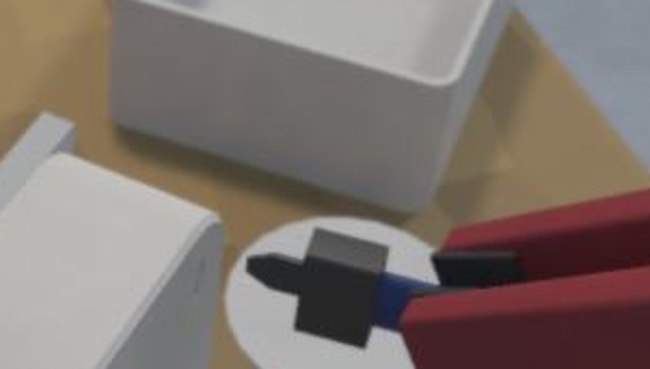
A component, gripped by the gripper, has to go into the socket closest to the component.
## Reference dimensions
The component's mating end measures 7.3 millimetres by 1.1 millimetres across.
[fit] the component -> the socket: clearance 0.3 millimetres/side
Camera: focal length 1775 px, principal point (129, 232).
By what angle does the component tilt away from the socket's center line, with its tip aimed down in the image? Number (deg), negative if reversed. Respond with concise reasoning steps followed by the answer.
Tip at (246, 263)
20 mm back along its center line: (373, 297)
If it were straight, that would be at (366, 312)
The difference has a component of 16.6 px up in the image
At about 6.65 px/mm, that's 16.6 / 6.65 = 2.5 mm
Its back end leans asin(2.5 / 20) = 7° that way, so its tip points down in the image
Final answer: +7

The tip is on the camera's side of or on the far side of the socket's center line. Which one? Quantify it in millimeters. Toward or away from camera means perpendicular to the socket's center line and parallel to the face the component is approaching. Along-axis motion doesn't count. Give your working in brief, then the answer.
Tip at (246, 263), socket at (199, 279)
Gap along the axis ≈ 4.8 mm
Pushed straight in, it lands at (218, 252)
Its miss has a component of 6.7 px away from the camera
Scale that way ≈ 1.65 px/mm
Offset = 6.7 / 1.65 = 4.1 mm
Final answer: 4.1 mm to the far side

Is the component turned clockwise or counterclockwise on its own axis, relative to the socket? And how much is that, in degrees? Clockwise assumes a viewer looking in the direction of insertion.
0°
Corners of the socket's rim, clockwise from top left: (204, 258), (200, 293), (195, 300), (199, 265)
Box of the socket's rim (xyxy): [195, 258, 204, 300]
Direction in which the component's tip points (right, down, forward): [-0.95, -0.25, 0.20]
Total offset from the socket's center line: 6.4 mm
